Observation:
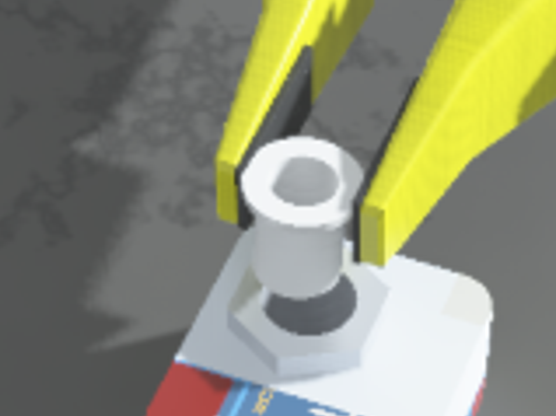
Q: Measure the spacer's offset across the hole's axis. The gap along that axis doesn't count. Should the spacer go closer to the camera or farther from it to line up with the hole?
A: Farther

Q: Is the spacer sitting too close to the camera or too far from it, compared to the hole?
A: Too close

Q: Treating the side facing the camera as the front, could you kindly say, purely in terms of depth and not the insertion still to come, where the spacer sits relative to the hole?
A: In front of it

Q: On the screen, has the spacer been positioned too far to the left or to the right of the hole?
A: It has been positioned too far to the left.

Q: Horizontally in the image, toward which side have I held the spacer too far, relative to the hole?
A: The left.

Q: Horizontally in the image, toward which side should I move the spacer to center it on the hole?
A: The right.
